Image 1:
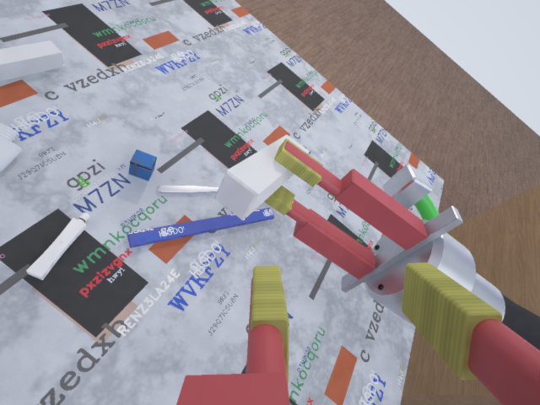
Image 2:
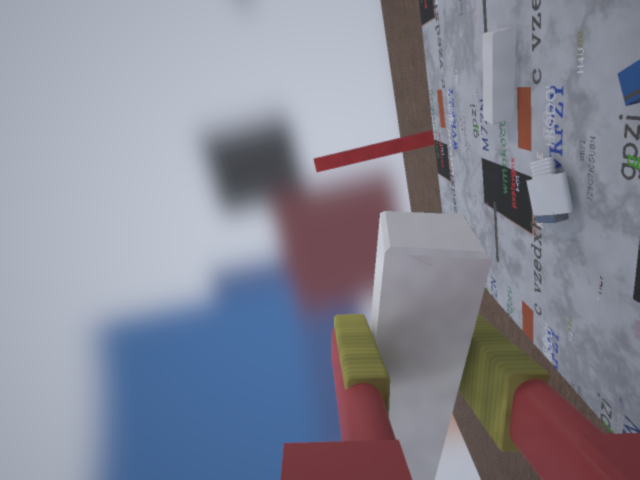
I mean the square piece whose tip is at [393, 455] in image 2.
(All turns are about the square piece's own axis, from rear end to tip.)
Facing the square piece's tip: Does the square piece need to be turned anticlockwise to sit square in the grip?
No
